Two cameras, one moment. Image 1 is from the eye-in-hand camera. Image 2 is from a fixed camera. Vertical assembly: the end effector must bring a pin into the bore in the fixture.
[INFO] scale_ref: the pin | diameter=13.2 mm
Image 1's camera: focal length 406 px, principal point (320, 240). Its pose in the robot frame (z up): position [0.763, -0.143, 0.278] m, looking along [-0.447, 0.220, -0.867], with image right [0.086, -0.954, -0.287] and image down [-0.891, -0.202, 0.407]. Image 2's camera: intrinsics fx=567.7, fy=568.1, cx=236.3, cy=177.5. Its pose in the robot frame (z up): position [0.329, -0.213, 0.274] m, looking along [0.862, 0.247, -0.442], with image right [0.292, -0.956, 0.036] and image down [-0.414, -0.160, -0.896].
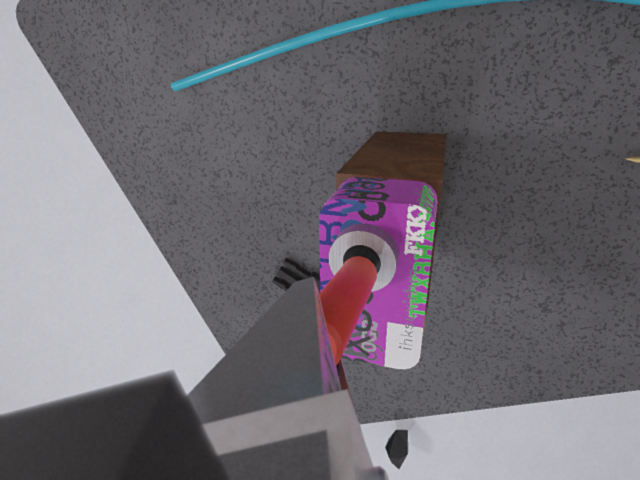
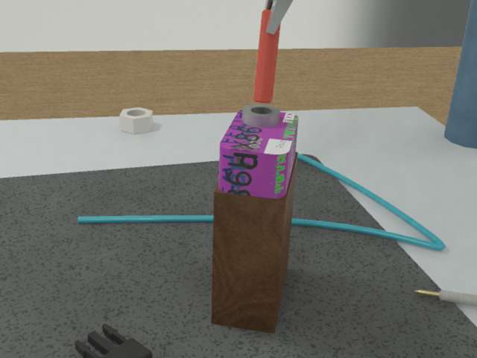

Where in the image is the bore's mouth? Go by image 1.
(361, 262)

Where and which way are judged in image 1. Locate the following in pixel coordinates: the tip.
(359, 273)

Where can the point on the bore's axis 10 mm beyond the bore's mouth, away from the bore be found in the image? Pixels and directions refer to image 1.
(356, 275)

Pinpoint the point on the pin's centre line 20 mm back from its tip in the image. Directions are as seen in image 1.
(348, 290)

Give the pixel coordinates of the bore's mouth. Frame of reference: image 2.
(261, 110)

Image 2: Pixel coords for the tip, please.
(262, 102)

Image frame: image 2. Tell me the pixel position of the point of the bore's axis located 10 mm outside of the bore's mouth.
(262, 96)

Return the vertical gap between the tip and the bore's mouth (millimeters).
6

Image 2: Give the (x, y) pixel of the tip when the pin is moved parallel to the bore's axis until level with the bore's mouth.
(261, 111)

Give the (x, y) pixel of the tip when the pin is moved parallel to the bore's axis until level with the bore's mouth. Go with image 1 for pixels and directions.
(362, 265)

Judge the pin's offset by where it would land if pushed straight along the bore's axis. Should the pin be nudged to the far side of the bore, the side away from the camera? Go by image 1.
No

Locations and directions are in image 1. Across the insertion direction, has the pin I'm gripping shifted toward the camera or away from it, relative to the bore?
It has shifted away from the camera.

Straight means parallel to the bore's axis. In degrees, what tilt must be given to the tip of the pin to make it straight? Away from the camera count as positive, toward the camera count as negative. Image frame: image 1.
-12°

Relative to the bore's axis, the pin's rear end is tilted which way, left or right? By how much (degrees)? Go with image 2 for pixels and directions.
3° right

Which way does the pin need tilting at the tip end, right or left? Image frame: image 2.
Right
